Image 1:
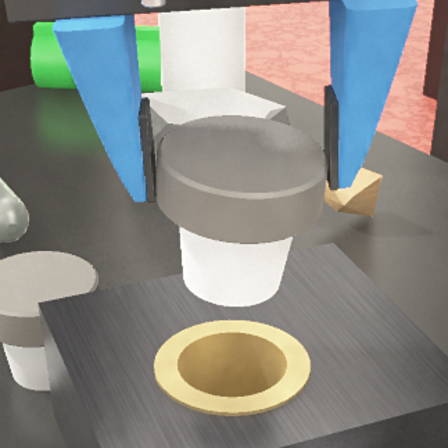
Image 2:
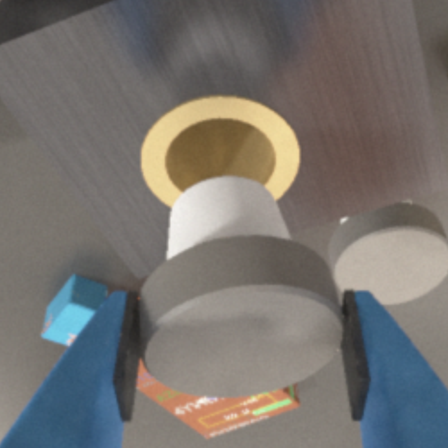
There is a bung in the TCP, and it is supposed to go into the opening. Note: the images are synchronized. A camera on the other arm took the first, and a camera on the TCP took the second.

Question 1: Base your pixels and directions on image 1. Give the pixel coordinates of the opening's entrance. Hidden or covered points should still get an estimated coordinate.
(232, 363)
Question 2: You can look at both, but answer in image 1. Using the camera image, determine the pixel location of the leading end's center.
(231, 277)
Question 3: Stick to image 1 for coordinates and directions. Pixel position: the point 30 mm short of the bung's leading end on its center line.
(240, 183)
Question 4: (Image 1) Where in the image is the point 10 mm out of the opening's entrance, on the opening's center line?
(232, 335)
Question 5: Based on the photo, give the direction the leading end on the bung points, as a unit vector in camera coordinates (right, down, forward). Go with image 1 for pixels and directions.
[-0.07, 0.76, 0.65]
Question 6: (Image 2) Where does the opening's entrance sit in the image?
(220, 163)
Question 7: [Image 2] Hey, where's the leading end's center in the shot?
(224, 214)
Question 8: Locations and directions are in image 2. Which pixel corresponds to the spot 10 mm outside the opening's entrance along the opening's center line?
(222, 186)
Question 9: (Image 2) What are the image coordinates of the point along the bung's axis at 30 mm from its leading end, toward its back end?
(239, 314)
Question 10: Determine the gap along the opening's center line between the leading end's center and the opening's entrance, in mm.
26.2 mm
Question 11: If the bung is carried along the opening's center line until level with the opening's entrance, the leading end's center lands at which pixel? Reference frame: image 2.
(220, 150)
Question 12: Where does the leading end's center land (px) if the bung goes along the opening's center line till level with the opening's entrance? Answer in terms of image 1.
(231, 353)
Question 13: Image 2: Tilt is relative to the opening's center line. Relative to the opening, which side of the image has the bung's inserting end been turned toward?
Left
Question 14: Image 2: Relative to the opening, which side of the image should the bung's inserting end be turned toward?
Right
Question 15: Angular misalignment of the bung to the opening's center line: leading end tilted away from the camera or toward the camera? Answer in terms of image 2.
toward
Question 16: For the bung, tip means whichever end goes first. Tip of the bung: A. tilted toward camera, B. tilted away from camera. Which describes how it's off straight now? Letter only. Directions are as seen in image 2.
A
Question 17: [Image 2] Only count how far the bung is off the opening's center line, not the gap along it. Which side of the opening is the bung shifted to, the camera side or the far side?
The camera side, 4.8 mm.
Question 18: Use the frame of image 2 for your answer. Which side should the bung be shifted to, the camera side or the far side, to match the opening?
The far side, 4.8 mm.
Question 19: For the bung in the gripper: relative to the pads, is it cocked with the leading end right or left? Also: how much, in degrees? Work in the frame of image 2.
left, 7°
